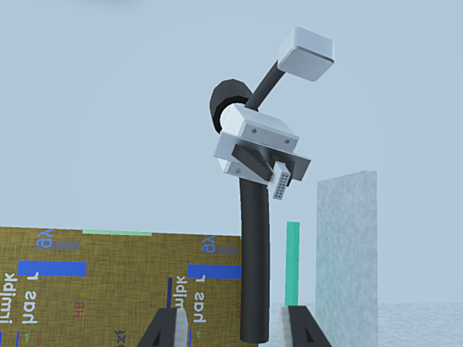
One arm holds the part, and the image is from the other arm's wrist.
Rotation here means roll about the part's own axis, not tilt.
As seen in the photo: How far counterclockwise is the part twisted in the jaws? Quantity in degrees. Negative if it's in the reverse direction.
4
